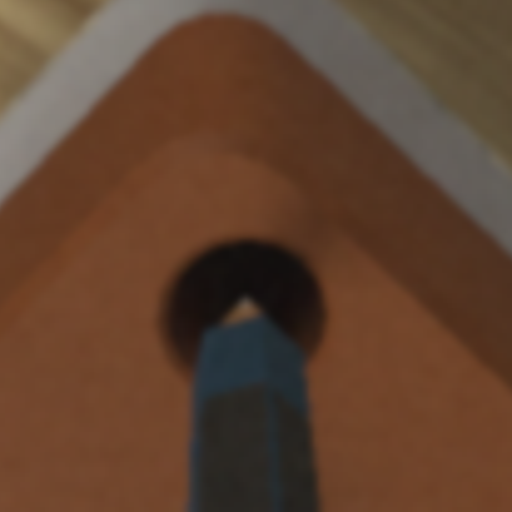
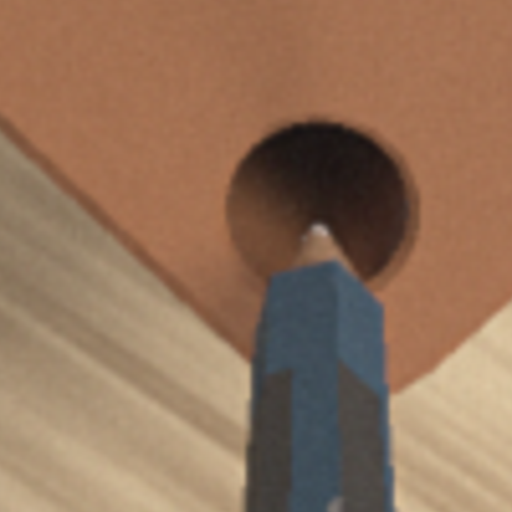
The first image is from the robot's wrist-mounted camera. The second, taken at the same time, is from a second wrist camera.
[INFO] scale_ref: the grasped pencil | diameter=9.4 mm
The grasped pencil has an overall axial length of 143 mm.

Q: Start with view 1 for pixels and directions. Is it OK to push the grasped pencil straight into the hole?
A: Yes. It's lined up and straight, so push it straight in.
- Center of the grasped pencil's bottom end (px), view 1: (246, 306)
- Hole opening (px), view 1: (247, 319)
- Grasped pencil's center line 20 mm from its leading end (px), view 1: (248, 374)
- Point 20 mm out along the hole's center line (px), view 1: (249, 388)
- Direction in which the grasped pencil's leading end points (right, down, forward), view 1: [0.01, -0.31, 0.95]
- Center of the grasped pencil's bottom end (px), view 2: (317, 230)
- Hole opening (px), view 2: (317, 214)
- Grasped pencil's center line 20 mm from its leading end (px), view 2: (317, 328)
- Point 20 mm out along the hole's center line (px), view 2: (317, 311)
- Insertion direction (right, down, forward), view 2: [0.00, -0.49, 0.87]
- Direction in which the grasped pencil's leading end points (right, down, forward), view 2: [0.00, -0.49, 0.87]
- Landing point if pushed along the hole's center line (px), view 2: (317, 229)
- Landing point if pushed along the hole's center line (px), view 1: (246, 306)
